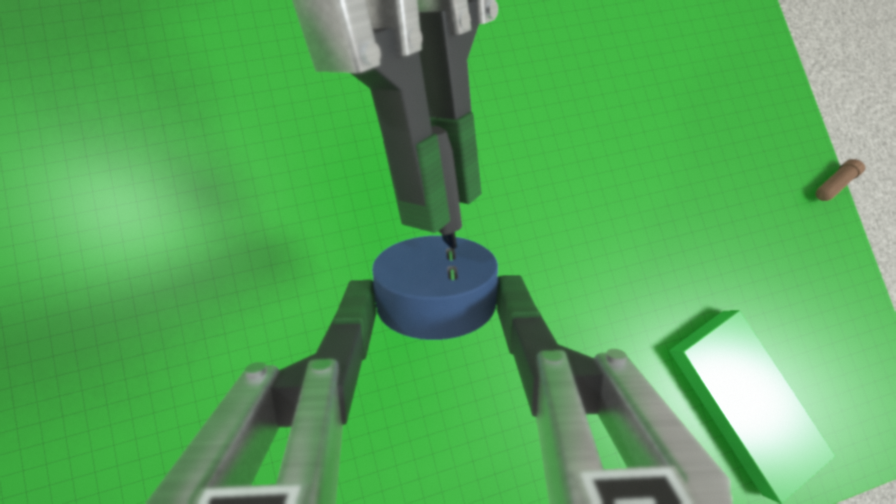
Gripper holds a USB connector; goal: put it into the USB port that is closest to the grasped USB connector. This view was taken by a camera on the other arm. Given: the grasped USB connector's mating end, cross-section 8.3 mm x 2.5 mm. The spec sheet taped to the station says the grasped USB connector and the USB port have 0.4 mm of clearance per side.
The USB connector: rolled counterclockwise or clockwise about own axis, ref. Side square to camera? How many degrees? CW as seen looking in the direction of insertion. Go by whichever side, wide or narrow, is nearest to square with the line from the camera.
Counterclockwise, 22°
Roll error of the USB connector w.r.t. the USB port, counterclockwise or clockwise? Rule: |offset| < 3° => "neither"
Counterclockwise
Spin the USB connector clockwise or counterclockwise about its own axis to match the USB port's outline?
Clockwise
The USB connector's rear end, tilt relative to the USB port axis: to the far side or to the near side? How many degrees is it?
Near side, 5°
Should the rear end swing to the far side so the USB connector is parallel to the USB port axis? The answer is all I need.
Yes
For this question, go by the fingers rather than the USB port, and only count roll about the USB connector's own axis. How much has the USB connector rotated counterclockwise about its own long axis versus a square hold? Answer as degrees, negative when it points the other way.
-28
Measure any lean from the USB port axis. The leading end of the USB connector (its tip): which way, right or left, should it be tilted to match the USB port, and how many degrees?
Left, 7°
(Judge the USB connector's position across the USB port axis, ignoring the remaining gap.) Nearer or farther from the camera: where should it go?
farther
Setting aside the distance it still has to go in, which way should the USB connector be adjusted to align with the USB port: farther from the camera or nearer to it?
Farther
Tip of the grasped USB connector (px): (449, 243)
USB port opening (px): (450, 254)
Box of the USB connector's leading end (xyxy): [442, 238, 457, 249]
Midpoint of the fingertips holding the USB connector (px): (443, 208)
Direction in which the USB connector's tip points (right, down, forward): [0.13, 0.82, 0.56]
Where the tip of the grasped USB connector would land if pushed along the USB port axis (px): (450, 256)
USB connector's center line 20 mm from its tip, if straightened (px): (449, 188)
